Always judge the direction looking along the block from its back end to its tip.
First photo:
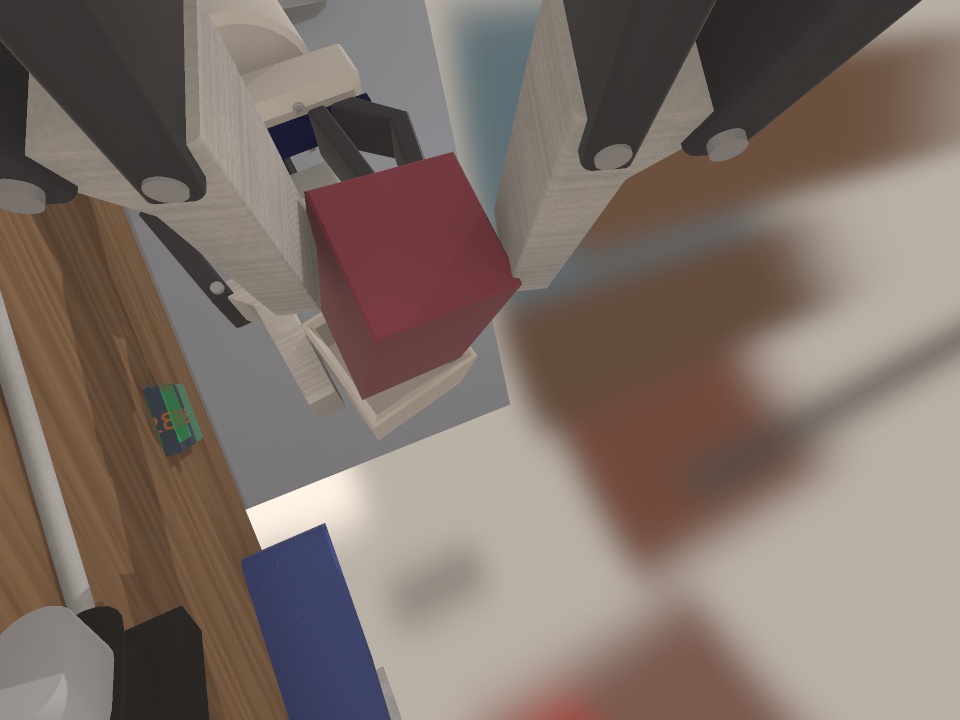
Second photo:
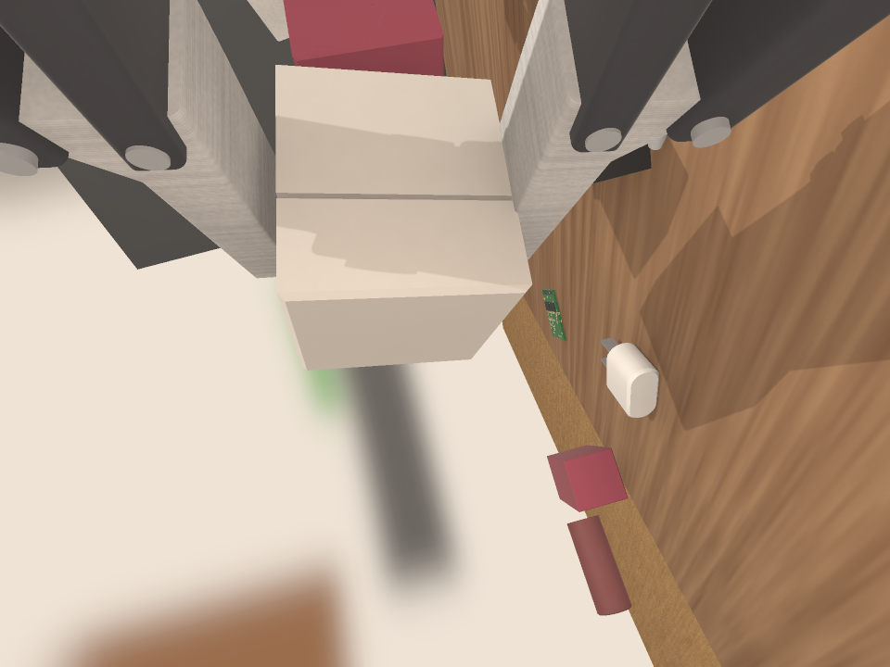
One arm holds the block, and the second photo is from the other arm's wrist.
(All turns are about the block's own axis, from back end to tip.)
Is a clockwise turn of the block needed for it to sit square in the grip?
yes

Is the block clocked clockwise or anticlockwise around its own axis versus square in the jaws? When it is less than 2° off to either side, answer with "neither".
anticlockwise

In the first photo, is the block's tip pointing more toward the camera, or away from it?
away
